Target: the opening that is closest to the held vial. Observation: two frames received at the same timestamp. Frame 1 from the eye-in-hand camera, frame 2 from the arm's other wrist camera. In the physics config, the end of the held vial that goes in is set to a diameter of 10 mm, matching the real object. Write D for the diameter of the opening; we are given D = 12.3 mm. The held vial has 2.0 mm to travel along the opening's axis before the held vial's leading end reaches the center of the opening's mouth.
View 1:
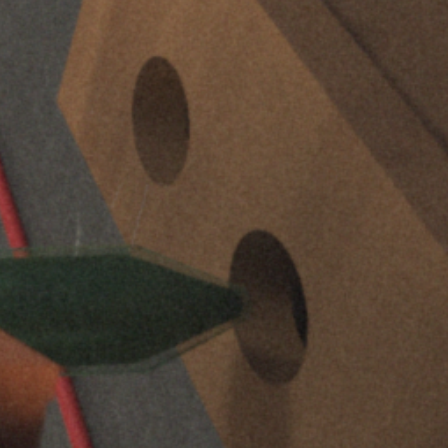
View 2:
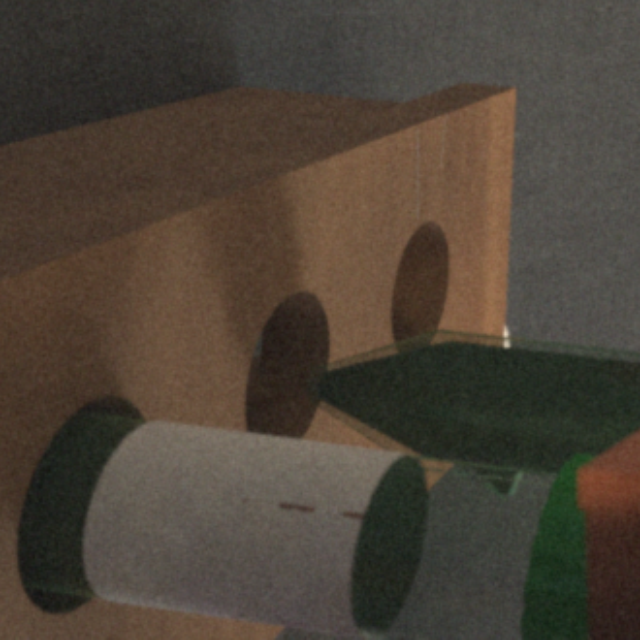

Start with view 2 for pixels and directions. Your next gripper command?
It's lined up and straight, so guide it straight in.
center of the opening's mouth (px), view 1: x=266, y=306
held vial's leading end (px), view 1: x=244, y=303
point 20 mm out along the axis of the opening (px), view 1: x=27, y=315
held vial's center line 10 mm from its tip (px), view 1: x=126, y=308
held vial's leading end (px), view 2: x=314, y=384
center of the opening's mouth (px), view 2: x=289, y=374
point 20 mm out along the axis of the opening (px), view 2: x=551, y=407
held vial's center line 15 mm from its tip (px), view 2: x=510, y=408
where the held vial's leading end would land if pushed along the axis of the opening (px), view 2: x=289, y=381
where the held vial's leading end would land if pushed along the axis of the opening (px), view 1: x=267, y=302
